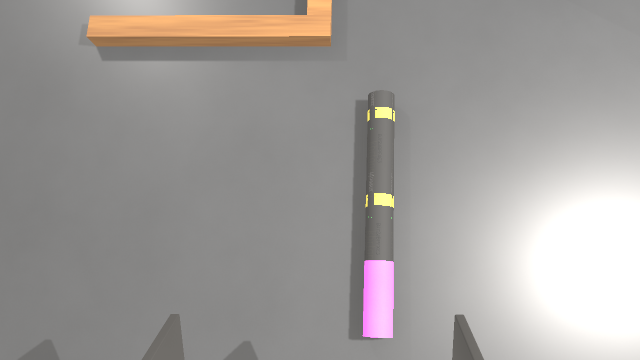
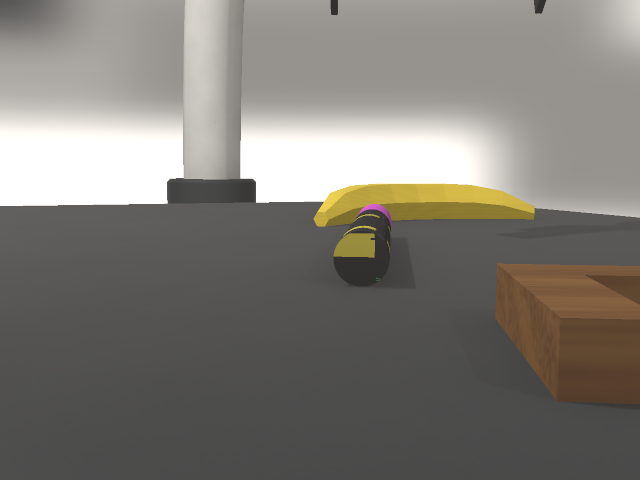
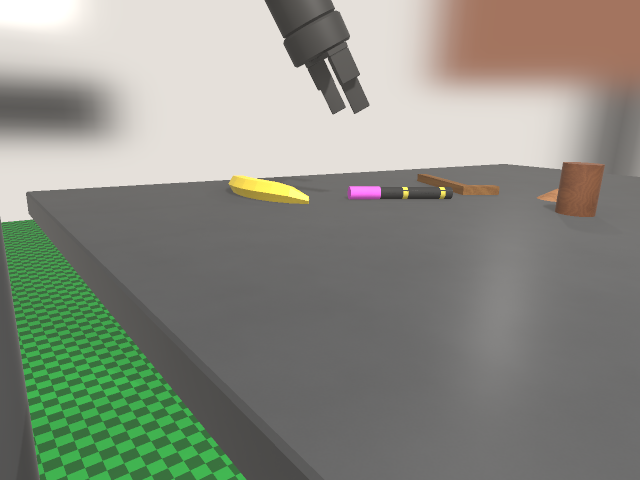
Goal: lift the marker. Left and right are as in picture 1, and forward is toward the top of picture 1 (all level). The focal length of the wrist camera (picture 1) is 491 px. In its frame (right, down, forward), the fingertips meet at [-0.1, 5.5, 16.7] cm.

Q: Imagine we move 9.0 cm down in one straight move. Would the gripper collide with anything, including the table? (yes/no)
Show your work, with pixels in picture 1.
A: Path of the gripper's tip: [316, 340] to [326, 329]
Height above the table: 11.0 cm to 2.0 cm
Nothing is in the way.
Answer: no

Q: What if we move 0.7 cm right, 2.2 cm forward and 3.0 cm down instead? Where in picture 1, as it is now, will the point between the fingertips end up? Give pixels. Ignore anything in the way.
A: [336, 280]

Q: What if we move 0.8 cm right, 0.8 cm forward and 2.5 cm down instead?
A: [340, 314]

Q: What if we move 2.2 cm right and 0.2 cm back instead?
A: [380, 346]

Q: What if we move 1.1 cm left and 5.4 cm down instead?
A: [298, 332]

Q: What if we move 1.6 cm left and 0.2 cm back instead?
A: [269, 347]
